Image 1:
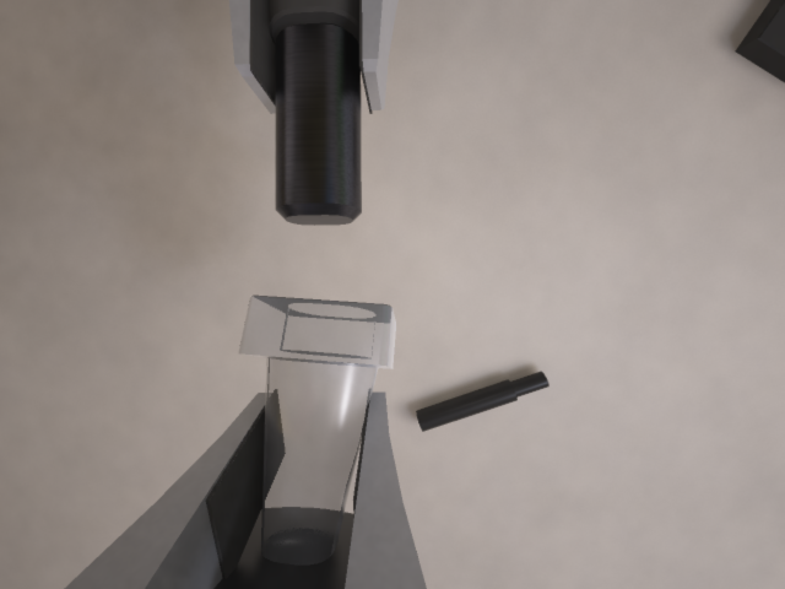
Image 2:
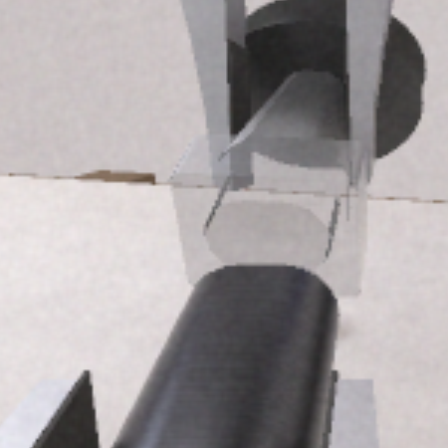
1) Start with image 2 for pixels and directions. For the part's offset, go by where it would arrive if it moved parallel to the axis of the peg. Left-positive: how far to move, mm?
-2.8 mm
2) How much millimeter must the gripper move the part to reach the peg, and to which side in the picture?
2.8 mm to the right
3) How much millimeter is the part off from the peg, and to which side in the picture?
2.8 mm to the left
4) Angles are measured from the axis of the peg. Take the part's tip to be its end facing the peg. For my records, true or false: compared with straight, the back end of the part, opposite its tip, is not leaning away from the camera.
True
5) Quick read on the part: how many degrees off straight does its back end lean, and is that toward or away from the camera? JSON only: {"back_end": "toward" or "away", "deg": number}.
{"back_end": "toward", "deg": 15}
